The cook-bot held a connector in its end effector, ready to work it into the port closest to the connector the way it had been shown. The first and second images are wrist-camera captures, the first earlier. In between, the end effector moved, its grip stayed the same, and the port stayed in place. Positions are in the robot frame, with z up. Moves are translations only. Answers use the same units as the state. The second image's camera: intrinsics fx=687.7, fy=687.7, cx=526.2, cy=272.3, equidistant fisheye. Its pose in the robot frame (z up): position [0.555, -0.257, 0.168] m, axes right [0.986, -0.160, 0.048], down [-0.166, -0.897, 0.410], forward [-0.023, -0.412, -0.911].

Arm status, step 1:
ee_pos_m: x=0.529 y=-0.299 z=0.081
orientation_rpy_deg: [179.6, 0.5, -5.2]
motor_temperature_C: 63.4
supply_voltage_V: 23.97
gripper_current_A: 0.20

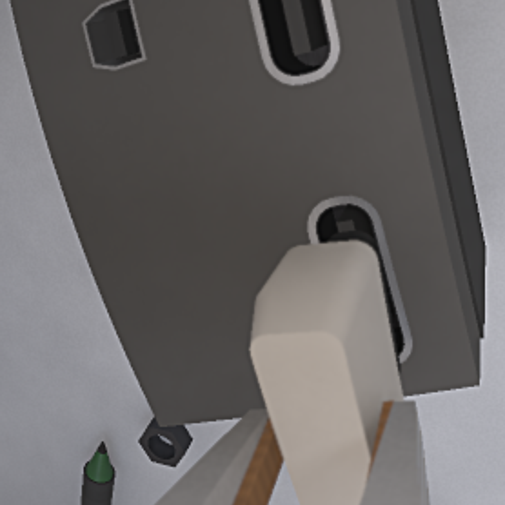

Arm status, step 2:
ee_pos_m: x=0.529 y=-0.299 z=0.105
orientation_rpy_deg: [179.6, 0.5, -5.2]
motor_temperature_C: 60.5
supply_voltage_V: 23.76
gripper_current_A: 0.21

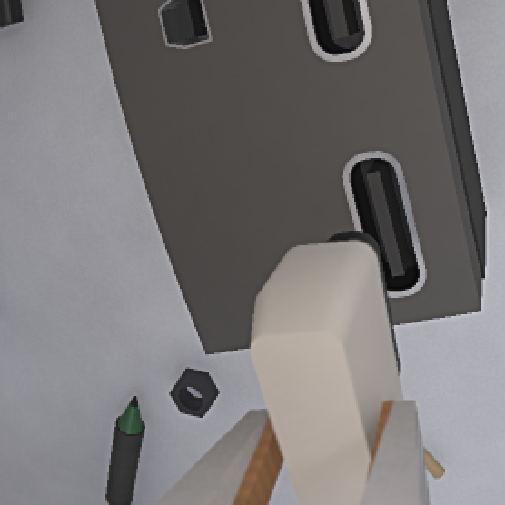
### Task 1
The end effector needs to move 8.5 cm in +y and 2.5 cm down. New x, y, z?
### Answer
x=0.529 y=-0.214 z=0.080
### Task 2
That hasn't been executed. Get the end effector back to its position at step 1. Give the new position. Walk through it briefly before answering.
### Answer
Now at x=0.529 y=-0.299 z=0.105
Move by x=0.000 y=0.000 z=-0.024
x: 0.529 + 0.000 = 0.529
y: -0.299 + 0.000 = -0.299
z: 0.105 - 0.024 = 0.081
Final answer: x=0.529 y=-0.299 z=0.081
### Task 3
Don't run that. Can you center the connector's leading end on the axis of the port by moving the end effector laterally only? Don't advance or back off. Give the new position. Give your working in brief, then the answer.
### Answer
Now at x=0.529 y=-0.299 z=0.105
Move by x=0.000 y=0.003 z=0.000
x: 0.529 + 0.000 = 0.529
y: -0.299 + 0.003 = -0.296
z: 0.105 + 0.000 = 0.105
Final answer: x=0.529 y=-0.296 z=0.105
